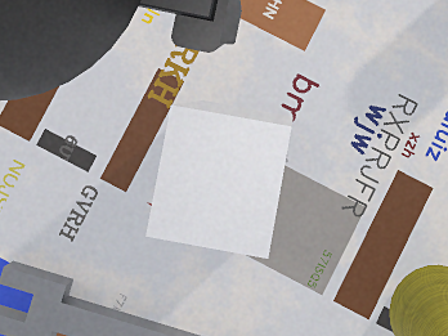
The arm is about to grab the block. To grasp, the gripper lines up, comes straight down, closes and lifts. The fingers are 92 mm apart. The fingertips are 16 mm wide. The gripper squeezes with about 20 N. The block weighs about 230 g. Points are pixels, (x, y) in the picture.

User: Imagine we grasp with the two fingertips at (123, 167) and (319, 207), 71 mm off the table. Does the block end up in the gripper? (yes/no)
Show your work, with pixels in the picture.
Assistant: Way in: clear.
The fingers overlap it by 4 mm from their tips.
Width at the pads: 55 mm
Once gripped, the pads press on it head-on.
Weight: about 230 g
Center of mass: (230, 167), 3 mm horizontally from the middle of where it's gripped
The pads can hold that.
Answer: yes
